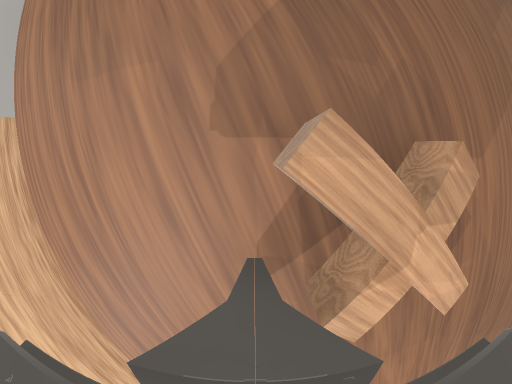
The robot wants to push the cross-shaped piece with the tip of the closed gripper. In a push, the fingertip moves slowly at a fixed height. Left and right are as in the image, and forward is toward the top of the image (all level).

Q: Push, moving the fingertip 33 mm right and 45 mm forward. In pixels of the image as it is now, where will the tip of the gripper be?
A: (338, 169)

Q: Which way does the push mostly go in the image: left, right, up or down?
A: up

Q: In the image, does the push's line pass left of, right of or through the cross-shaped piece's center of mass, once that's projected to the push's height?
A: Left of it

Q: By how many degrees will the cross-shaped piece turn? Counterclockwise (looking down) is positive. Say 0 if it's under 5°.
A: -24

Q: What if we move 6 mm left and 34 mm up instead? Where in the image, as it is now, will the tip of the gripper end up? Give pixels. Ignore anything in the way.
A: (235, 330)

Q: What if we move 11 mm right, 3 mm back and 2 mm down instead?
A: (279, 276)

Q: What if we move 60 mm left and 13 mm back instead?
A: (136, 286)
